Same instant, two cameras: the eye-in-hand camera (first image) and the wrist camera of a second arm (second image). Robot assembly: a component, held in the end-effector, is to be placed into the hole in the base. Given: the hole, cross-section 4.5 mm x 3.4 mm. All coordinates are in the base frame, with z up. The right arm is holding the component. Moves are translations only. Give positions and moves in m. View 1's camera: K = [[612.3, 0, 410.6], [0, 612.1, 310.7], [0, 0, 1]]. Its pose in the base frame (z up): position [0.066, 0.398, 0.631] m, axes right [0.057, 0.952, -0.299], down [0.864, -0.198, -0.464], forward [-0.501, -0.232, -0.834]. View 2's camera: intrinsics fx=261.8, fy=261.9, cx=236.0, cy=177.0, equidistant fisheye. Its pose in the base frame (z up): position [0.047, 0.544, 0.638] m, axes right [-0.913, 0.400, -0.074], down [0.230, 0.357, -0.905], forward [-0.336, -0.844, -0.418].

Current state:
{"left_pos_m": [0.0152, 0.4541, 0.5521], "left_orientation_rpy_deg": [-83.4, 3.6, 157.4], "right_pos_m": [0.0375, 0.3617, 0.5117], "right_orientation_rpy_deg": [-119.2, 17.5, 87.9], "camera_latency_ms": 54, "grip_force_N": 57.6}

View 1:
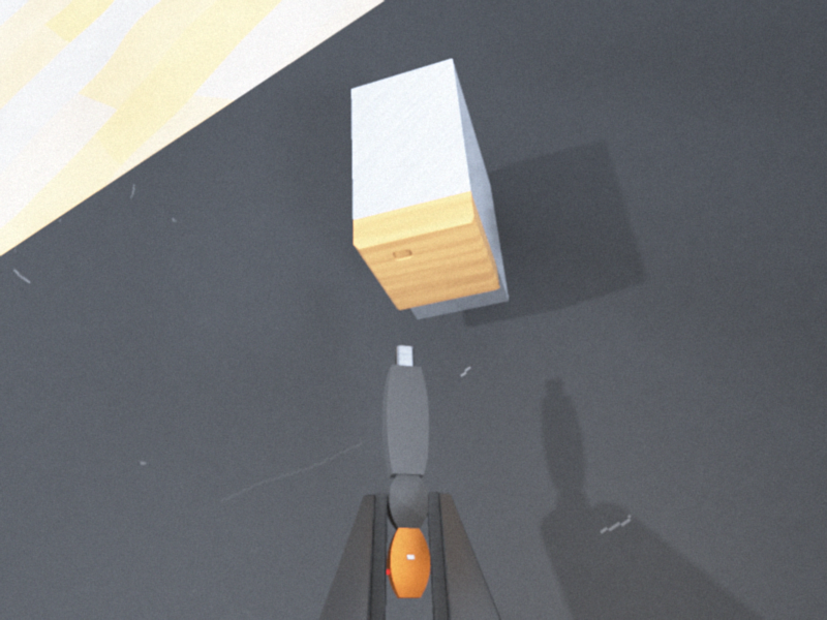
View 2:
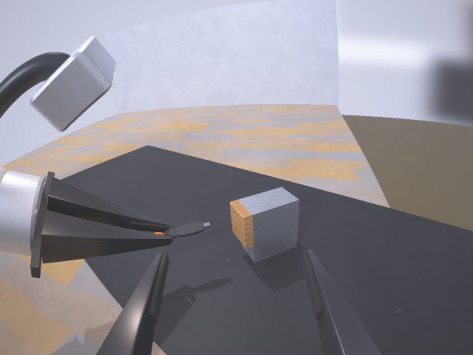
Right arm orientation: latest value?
[-119.2, 17.5, 87.9]

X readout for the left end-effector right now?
0.0152
